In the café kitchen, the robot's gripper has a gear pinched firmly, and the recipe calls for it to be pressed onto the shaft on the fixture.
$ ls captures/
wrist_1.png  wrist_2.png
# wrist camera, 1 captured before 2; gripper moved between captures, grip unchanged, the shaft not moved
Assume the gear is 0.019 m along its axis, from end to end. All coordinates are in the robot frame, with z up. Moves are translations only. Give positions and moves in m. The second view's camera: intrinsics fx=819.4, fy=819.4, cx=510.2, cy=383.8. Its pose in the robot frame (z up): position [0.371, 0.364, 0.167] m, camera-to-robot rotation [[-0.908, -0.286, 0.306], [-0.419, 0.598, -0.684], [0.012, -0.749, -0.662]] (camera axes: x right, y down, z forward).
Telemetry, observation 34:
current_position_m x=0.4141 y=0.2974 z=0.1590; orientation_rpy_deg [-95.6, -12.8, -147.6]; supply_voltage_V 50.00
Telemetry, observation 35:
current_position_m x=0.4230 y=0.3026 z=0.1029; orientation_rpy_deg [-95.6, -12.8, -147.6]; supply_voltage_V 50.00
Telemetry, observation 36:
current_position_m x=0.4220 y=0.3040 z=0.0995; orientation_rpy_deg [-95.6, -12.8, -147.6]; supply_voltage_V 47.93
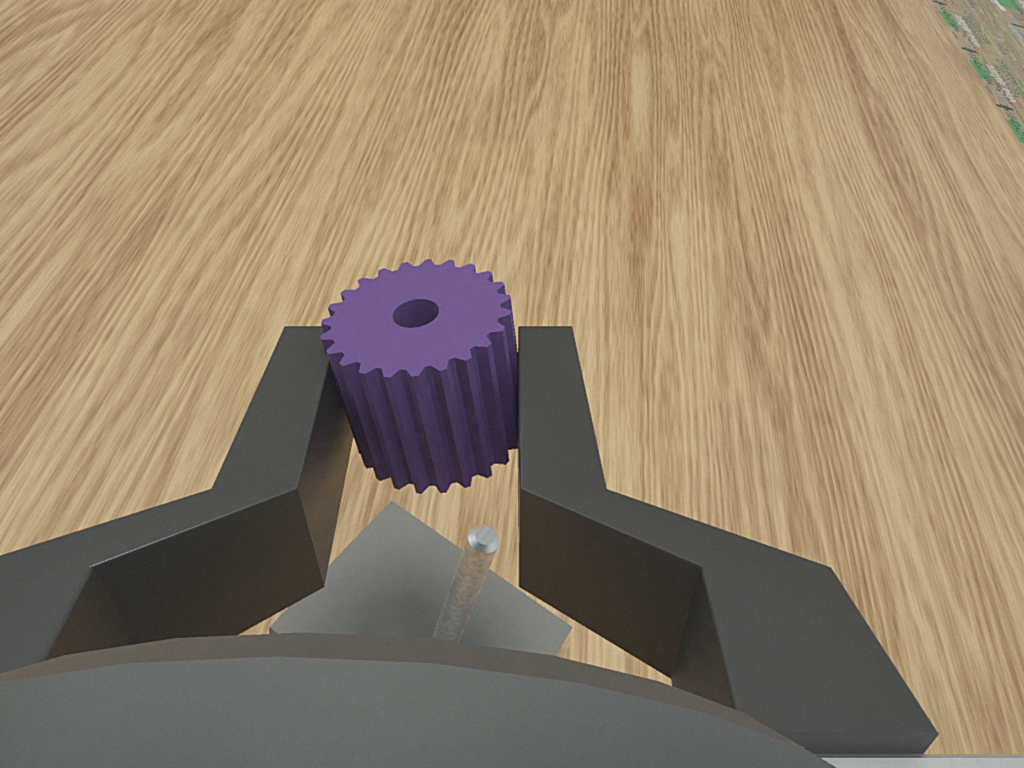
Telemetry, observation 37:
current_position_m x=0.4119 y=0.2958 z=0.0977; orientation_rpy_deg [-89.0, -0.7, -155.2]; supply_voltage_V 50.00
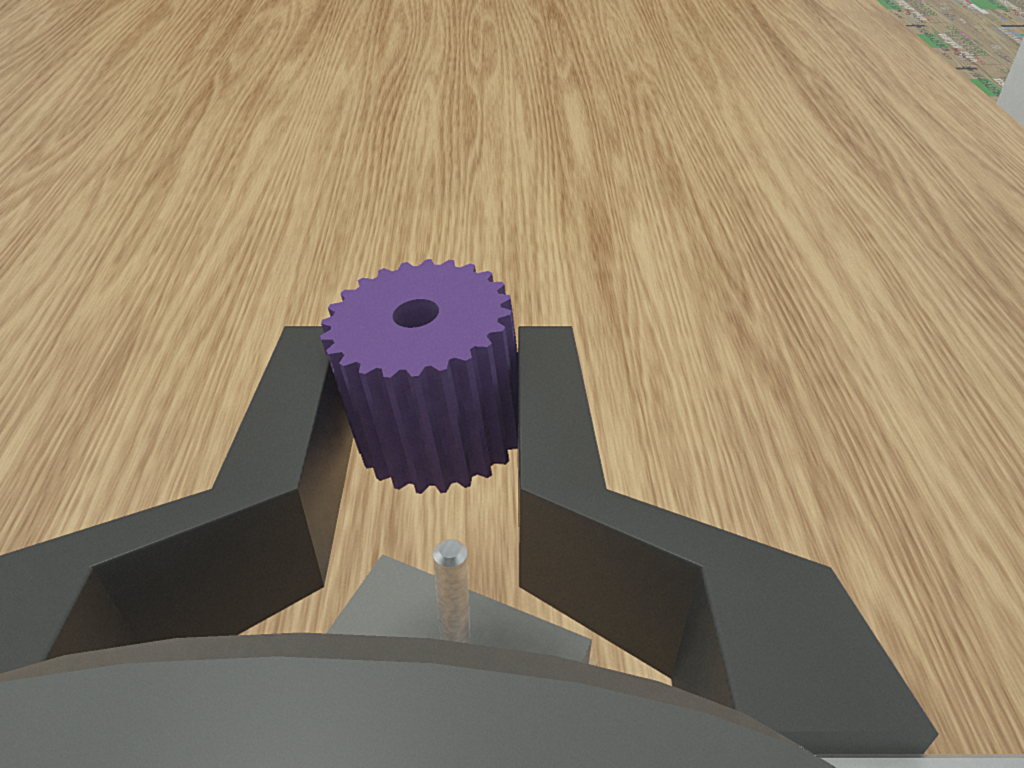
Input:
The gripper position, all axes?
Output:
x=0.4119 y=0.2958 z=0.0977
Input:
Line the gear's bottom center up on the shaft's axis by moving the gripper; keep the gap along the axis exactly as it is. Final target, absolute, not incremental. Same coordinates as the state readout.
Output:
x=0.4115 y=0.2962 z=0.0977
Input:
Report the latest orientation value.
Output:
[-89.0, -0.7, -155.2]
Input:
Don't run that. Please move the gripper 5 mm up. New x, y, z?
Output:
x=0.4119 y=0.2958 z=0.1027
